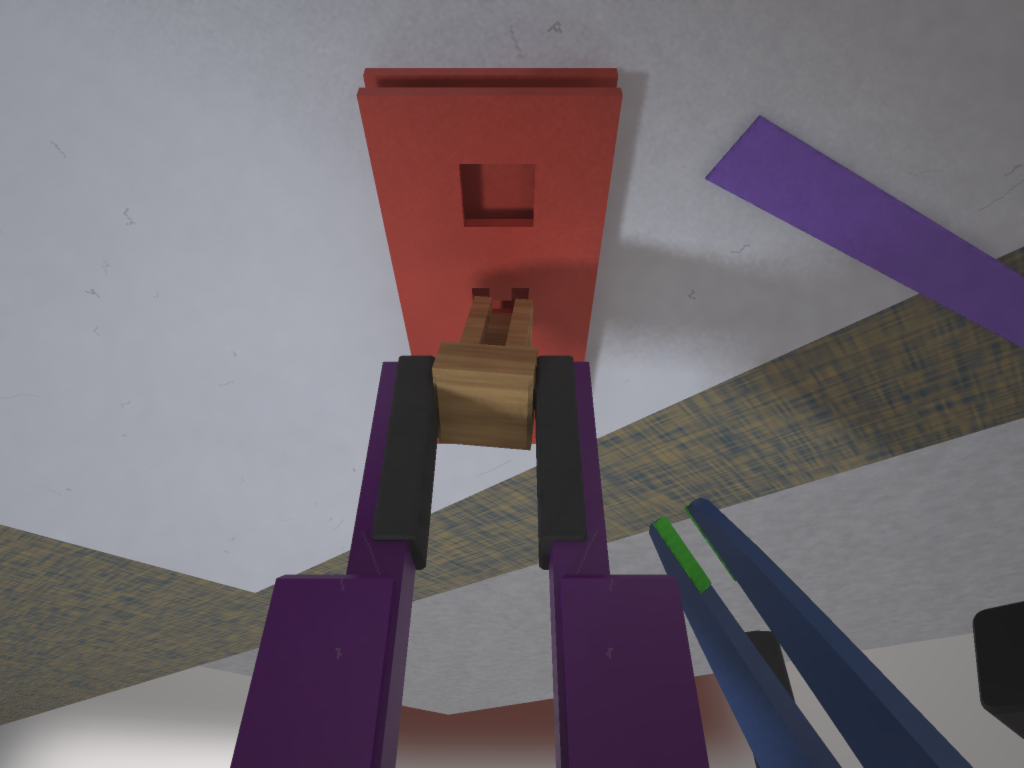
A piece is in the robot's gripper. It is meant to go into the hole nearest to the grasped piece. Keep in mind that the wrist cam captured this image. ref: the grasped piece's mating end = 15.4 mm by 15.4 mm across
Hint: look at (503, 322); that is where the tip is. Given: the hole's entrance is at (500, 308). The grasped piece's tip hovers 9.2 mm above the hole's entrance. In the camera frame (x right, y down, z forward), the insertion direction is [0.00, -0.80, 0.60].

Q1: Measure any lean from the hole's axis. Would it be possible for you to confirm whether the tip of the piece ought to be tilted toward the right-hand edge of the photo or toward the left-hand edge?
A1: It ought to be tilted toward the left-hand edge.

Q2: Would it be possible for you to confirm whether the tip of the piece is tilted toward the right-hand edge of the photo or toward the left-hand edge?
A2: It is tilted toward the right-hand edge.

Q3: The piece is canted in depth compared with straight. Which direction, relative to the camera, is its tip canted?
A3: Away from the camera

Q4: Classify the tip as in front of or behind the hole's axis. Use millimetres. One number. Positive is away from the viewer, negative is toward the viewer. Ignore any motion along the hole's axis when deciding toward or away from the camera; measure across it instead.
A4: -4.0

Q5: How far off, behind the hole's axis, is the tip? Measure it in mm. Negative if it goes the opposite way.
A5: -4.0

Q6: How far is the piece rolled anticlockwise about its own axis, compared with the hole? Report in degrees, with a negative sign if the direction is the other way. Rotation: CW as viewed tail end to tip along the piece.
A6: 0

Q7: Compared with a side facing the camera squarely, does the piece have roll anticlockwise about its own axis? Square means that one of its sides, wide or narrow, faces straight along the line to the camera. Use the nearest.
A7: Yes
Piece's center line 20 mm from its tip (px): (493, 365)
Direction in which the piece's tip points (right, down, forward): [0.11, -0.62, 0.78]
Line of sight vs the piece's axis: 32°
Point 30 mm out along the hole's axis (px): (499, 392)
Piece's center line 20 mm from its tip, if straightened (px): (503, 380)
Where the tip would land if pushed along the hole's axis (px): (504, 298)
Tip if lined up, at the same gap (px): (500, 332)
